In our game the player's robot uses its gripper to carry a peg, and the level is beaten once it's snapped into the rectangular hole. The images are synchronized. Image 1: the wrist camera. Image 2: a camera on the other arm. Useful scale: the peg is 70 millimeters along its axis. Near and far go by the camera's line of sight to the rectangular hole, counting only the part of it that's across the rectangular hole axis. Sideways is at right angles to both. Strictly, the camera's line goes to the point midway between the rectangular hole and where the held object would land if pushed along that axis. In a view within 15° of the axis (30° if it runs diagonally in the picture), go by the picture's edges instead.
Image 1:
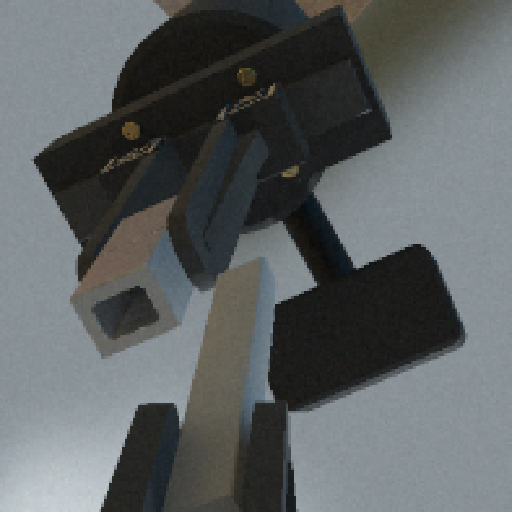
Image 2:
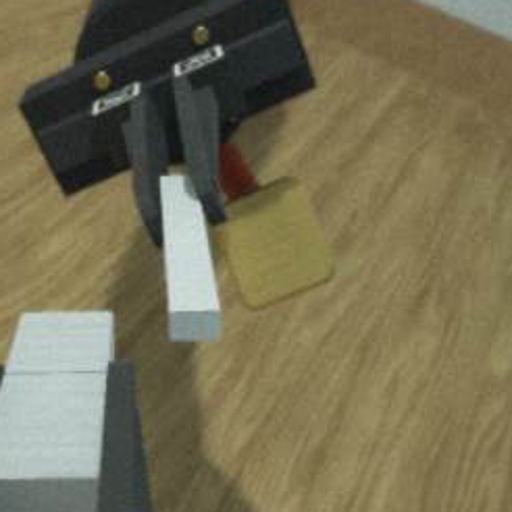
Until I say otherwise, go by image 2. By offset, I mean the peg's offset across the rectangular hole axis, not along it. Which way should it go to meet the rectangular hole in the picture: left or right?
Left
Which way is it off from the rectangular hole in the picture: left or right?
Right
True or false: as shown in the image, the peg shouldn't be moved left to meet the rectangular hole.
False
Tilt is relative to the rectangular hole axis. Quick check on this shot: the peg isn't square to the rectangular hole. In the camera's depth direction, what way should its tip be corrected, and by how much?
Toward the camera, 2.4°
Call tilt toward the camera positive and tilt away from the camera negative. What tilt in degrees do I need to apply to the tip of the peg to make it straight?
+2.4°
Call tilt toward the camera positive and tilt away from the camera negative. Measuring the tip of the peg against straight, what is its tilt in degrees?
-2.4°
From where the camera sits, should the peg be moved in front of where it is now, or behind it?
behind
